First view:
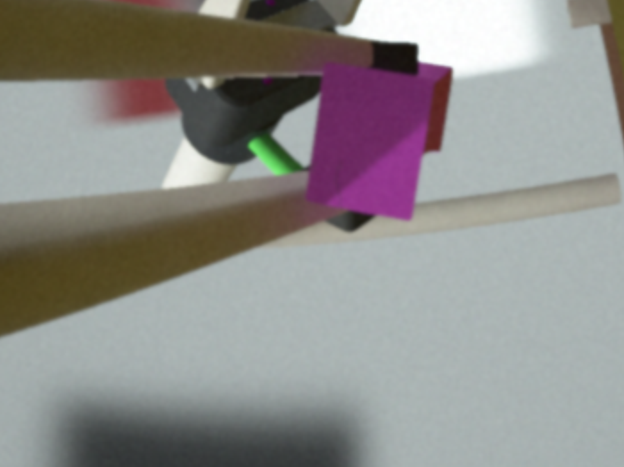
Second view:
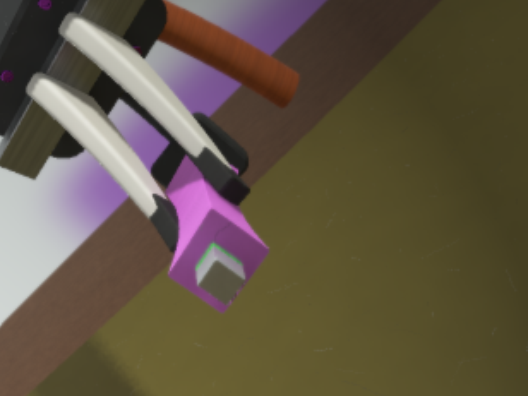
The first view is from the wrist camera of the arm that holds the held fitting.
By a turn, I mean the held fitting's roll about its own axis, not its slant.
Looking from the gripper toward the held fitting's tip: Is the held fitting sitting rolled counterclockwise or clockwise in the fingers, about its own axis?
clockwise
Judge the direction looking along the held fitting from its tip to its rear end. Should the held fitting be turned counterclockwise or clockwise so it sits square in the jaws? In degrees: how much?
clockwise, 7 degrees
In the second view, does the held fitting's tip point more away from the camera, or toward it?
toward
